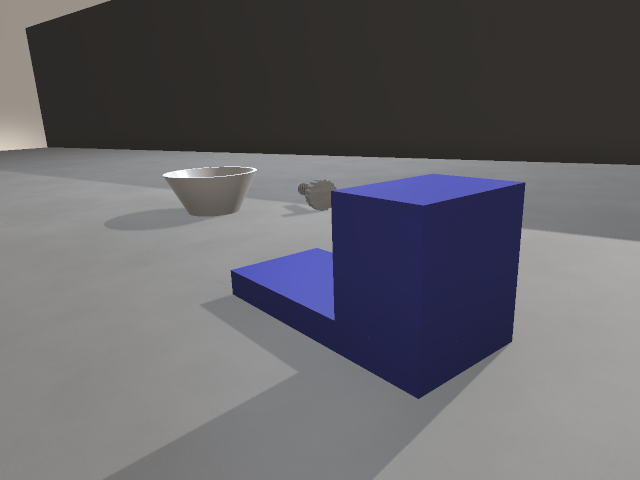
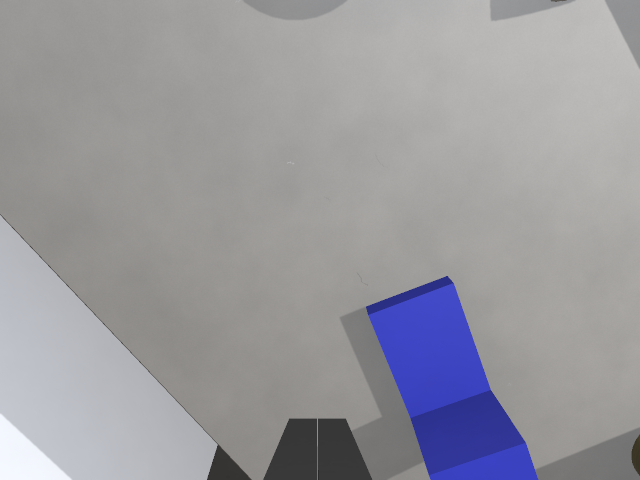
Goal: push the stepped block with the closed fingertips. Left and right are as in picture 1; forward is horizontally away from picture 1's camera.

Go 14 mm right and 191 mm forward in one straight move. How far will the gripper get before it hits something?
All the way
